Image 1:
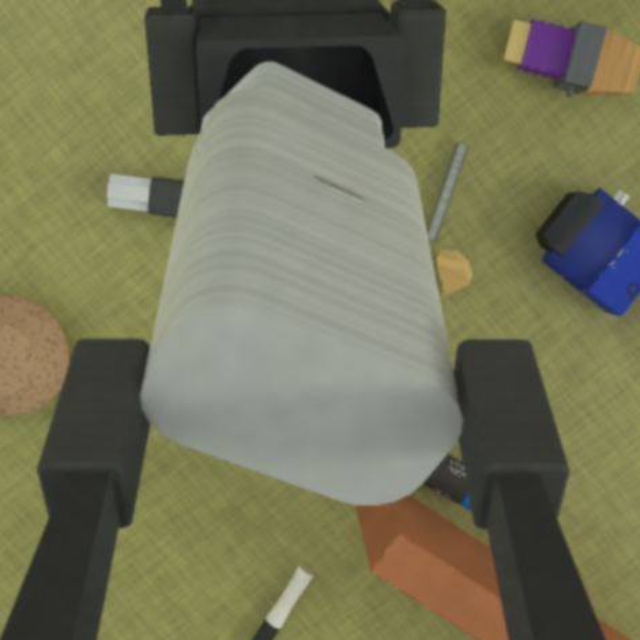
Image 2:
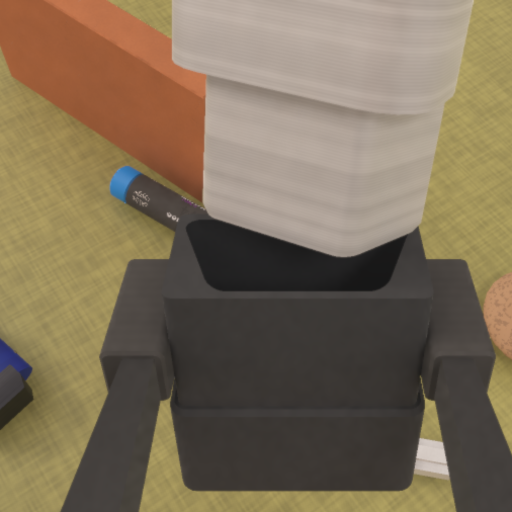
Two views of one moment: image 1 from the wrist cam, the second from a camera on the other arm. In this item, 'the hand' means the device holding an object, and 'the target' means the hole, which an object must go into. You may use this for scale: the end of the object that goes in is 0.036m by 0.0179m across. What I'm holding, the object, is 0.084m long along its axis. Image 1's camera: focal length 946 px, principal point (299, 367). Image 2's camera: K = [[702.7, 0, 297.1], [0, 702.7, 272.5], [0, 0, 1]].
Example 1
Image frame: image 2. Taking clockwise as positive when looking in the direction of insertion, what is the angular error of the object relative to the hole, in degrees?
27°
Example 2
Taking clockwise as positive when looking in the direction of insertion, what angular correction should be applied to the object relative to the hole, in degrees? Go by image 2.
-27°
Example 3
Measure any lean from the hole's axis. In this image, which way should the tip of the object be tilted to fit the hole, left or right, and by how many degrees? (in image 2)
Right, 5 degrees
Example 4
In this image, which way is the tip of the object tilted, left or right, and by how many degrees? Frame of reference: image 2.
Left, 5 degrees
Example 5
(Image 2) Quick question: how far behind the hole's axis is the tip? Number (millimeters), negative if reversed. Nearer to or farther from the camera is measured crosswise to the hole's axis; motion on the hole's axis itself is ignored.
+4
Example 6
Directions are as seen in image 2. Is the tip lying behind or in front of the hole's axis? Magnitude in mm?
Behind, 4 mm
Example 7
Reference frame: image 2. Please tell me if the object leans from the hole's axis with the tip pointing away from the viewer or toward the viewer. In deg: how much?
Toward, 9°
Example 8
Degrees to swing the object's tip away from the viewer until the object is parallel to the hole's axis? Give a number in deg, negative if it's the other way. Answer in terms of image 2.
+9
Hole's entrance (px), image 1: (301, 96)
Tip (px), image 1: (303, 124)
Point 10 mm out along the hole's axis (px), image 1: (306, 110)
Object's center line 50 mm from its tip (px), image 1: (303, 264)
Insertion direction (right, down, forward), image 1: [-0.09, -0.50, 0.86]
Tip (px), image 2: (297, 216)
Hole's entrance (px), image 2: (297, 253)
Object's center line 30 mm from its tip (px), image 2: (317, 19)
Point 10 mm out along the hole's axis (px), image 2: (297, 199)
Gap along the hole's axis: 4 mm
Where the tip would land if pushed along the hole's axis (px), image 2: (297, 237)
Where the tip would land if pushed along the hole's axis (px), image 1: (302, 118)
